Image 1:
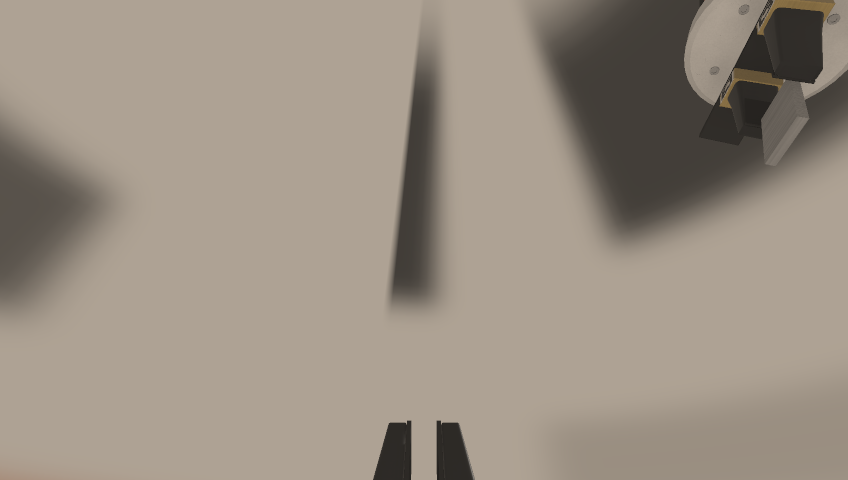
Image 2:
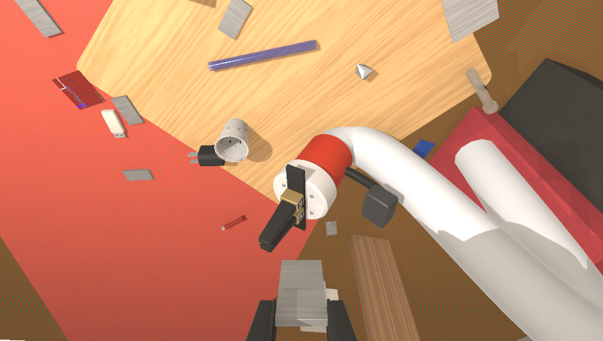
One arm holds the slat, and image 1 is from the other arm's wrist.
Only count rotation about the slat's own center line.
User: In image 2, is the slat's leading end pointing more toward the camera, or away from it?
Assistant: Away
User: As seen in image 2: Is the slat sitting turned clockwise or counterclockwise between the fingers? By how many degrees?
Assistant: 0°
